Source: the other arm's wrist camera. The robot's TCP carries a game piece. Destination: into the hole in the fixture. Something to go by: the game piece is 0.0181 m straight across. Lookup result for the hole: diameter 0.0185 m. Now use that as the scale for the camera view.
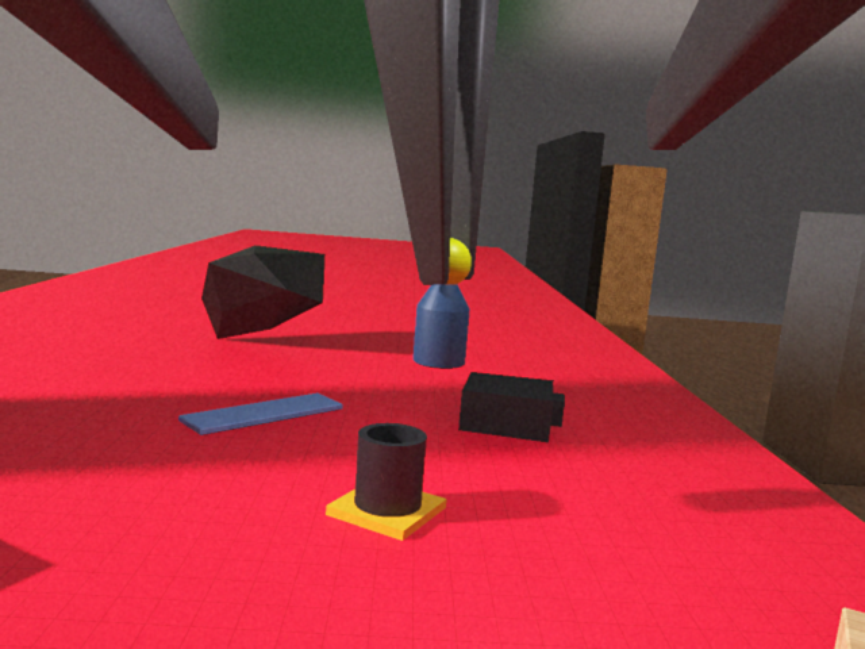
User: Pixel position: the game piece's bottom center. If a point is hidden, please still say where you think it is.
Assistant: (439, 362)
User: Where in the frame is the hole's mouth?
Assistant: (392, 434)
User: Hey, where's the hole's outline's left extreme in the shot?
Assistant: (366, 432)
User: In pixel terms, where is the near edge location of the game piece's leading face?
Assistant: (439, 368)
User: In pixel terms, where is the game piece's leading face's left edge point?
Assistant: (414, 360)
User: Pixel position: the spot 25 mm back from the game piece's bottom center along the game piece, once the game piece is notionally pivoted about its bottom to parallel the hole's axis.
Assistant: (444, 290)
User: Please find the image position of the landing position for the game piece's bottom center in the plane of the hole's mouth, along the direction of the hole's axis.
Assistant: (432, 440)
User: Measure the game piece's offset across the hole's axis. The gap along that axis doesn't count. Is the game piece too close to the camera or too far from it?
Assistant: Too close
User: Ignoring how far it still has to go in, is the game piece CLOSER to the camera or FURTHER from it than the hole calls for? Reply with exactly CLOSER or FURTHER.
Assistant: CLOSER
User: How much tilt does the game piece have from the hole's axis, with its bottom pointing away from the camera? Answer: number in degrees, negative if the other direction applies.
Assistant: 0
